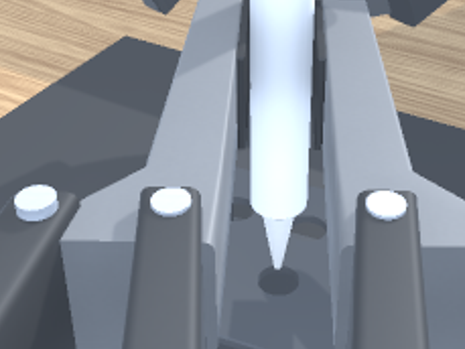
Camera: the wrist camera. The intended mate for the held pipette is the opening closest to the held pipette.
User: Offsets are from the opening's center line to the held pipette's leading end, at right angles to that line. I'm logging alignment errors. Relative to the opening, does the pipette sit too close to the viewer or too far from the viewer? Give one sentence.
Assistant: It sits too far from the viewer.
